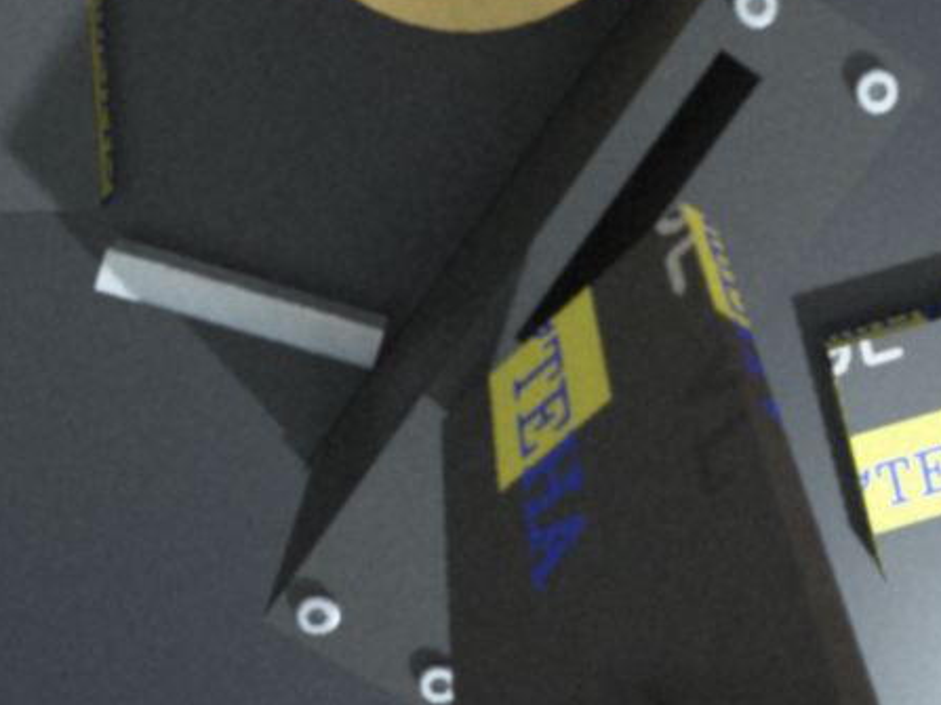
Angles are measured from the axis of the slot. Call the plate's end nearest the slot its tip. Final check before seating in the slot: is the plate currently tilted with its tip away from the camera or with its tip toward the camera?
It is tilted with its tip 24° toward the camera.
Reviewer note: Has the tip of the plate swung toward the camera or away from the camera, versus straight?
The tip has swung 24° toward the camera.
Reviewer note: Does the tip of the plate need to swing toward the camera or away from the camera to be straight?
The tip needs to swing 24° away from the camera.
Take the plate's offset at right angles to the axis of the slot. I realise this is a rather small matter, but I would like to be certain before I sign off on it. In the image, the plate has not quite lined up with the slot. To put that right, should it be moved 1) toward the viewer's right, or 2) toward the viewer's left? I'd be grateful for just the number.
1
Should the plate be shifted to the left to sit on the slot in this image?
No
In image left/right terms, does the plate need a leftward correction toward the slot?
No
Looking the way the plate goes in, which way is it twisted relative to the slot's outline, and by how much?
Clockwise, 5°
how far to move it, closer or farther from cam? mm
closer, 10.5 mm
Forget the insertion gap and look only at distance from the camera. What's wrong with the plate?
Too far from the camera.
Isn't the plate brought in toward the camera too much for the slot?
No
